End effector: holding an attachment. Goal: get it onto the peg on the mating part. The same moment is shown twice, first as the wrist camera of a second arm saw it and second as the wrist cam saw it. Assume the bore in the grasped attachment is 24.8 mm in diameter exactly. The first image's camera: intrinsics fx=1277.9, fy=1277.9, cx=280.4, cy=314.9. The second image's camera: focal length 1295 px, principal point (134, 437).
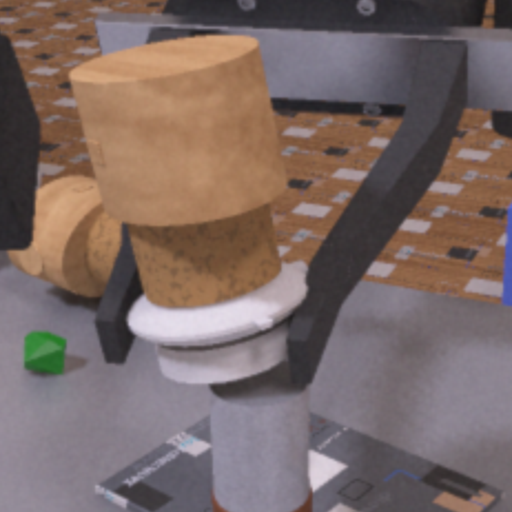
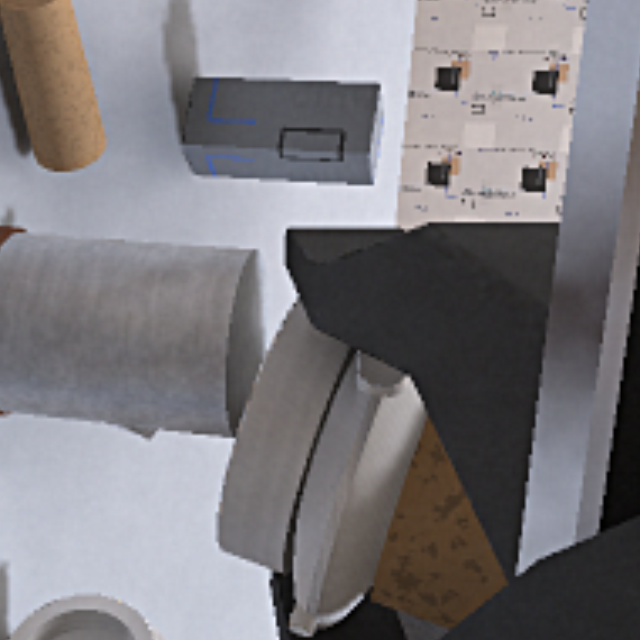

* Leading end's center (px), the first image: (230, 353)
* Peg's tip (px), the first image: (258, 380)
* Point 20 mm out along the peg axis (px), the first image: (255, 302)
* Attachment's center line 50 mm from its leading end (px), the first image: (182, 146)
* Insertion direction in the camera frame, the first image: [0.02, 0.89, 0.46]
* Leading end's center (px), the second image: (268, 420)
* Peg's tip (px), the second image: (248, 345)
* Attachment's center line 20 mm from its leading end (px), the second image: (430, 475)
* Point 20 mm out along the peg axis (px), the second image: (415, 360)
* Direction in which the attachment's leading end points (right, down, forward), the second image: [-0.91, -0.32, 0.26]
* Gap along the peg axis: 3.7 mm
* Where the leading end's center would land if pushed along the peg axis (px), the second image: (237, 417)
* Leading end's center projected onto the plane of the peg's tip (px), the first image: (231, 367)
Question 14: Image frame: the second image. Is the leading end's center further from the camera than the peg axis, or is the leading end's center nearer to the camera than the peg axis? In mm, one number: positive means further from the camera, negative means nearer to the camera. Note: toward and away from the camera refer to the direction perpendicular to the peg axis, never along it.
-1.7
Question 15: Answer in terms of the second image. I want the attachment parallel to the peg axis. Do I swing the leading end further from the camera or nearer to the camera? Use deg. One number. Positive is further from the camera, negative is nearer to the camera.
0
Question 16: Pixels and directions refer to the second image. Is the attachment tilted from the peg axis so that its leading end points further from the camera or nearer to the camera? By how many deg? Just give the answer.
0°
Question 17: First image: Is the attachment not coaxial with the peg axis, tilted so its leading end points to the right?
Yes
